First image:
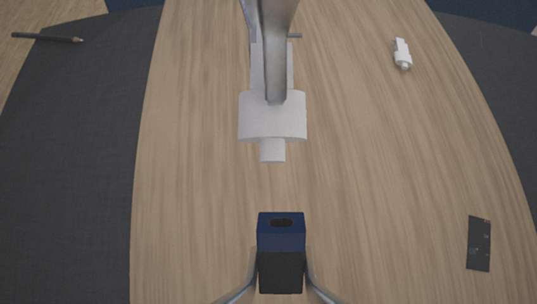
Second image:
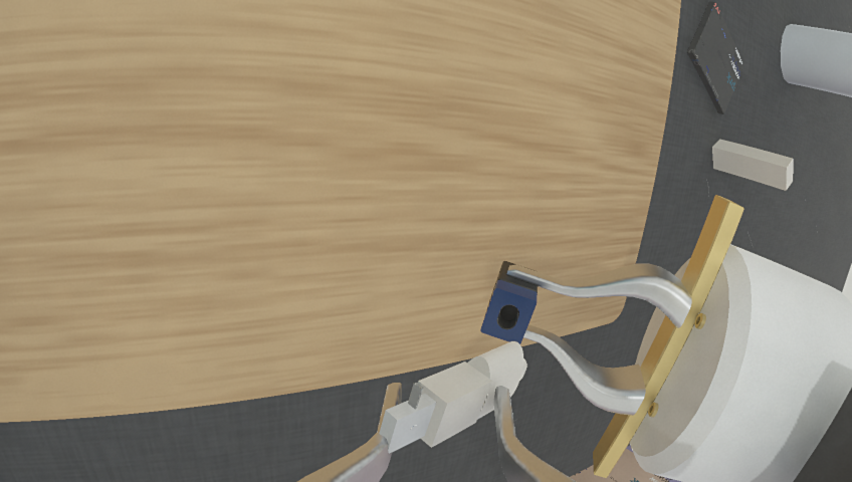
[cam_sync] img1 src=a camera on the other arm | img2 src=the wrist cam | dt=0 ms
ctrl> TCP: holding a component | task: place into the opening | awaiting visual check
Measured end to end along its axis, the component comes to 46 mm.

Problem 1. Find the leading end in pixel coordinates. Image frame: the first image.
(272, 162)
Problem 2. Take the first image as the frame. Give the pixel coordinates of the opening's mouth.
(281, 222)
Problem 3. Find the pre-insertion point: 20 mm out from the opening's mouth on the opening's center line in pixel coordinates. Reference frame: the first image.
(281, 164)
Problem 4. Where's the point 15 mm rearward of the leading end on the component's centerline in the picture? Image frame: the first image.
(272, 110)
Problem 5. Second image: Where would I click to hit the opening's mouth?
(508, 317)
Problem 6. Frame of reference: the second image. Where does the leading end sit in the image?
(518, 368)
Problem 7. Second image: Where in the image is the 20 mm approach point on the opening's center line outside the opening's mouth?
(501, 348)
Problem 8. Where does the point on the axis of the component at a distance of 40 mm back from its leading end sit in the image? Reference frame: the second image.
(407, 422)
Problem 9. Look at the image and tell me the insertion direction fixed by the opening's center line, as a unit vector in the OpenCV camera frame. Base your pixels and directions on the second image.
[0.24, -0.26, 0.94]
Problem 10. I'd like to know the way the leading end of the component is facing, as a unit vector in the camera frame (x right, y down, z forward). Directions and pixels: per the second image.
[0.68, -0.07, 0.73]
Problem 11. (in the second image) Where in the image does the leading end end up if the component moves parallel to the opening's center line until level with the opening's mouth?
(523, 329)
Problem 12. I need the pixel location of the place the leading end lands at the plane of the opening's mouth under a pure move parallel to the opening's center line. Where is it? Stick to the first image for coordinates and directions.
(273, 231)
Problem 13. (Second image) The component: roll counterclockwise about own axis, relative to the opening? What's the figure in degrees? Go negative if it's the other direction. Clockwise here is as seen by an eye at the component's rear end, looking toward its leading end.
0
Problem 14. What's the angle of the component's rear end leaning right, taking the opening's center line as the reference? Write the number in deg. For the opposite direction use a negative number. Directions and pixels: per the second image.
-29
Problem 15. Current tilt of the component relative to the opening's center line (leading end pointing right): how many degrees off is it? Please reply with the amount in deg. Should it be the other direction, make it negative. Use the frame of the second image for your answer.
29
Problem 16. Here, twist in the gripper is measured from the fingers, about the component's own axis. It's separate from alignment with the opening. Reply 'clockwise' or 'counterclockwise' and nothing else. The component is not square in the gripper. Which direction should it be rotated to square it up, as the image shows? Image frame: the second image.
counterclockwise
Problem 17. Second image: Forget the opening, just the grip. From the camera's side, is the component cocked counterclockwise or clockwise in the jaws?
clockwise
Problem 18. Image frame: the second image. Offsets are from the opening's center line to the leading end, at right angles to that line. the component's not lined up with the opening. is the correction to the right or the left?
to the left
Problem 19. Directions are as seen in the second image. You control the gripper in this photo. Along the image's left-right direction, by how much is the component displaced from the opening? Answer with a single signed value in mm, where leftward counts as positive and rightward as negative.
-5 mm
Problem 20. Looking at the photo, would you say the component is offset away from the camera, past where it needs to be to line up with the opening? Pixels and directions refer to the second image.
Yes
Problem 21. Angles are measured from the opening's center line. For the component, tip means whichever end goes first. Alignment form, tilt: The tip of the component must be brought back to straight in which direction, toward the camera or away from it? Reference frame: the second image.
The tip must be brought back 6° toward the camera.
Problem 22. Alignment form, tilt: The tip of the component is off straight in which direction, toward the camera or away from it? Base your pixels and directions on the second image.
The tip is off straight by 6° away from the camera.
